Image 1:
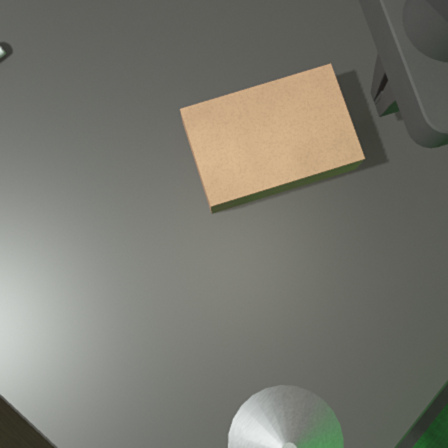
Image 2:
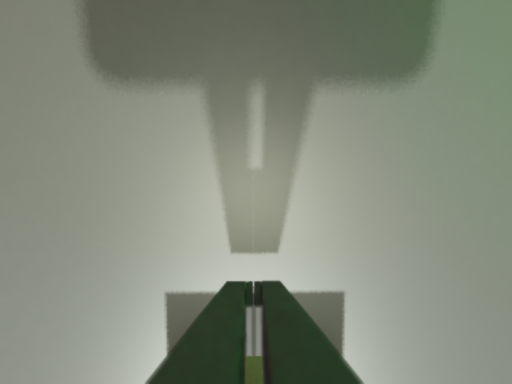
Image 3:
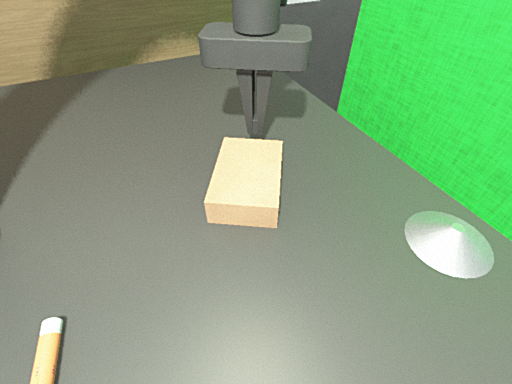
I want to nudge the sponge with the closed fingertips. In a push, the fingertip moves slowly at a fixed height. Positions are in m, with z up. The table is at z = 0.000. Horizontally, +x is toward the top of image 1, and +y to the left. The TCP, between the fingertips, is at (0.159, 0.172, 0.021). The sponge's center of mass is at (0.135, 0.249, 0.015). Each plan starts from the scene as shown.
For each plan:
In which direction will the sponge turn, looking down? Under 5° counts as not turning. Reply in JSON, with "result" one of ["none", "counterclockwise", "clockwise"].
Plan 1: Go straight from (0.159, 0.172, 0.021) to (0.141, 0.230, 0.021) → {"result": "none"}
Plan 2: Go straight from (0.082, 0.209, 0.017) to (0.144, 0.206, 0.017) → {"result": "counterclockwise"}
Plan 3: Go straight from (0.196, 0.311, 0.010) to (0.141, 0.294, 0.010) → {"result": "counterclockwise"}
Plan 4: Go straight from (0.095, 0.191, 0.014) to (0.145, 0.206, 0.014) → {"result": "counterclockwise"}
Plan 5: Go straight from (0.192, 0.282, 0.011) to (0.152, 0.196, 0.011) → {"result": "clockwise"}
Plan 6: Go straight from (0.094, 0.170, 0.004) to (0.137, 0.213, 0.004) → {"result": "counterclockwise"}
